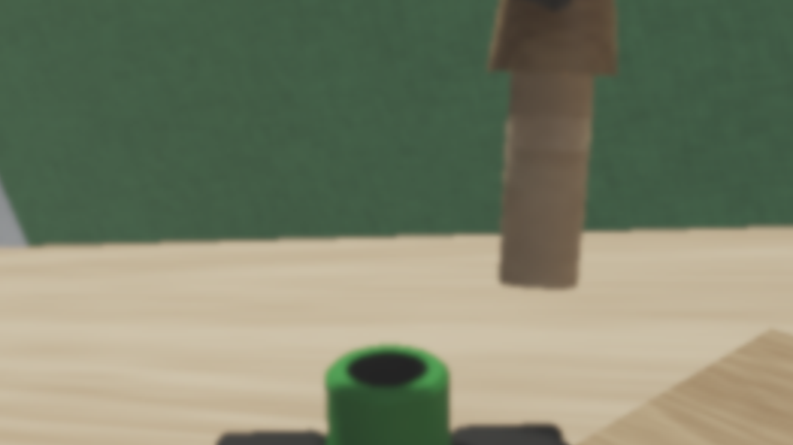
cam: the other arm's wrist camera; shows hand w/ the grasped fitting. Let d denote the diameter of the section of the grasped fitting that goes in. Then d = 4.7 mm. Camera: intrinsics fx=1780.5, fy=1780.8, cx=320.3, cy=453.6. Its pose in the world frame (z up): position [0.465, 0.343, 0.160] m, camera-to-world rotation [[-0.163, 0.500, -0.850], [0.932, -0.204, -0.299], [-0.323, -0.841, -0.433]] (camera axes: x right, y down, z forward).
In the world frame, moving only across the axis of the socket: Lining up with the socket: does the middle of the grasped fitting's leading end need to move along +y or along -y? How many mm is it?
-y, 8.7 mm
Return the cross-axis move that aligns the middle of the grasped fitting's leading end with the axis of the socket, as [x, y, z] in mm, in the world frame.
[-0.3, -8.7, 2.6]
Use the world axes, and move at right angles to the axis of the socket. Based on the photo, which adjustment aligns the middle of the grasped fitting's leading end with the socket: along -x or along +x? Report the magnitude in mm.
-x, 0.3 mm
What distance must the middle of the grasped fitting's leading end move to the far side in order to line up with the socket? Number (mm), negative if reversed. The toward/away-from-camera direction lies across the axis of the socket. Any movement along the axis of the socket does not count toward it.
1.2
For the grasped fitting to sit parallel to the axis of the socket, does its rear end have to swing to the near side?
yes
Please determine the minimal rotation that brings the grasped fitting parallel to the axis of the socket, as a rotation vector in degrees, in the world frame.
[2, 17, -5]
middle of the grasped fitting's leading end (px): (537, 285)
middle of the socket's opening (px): (386, 368)
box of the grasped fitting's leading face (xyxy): [497, 280, 578, 290]
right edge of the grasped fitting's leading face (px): (578, 287)
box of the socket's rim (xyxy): [345, 350, 429, 388]
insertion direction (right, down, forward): [0.04, 0.87, 0.49]
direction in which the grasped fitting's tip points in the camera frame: [-0.04, 0.98, 0.20]
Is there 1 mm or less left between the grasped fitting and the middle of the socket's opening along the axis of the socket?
no
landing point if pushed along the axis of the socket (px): (536, 376)
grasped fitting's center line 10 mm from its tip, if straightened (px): (540, 120)
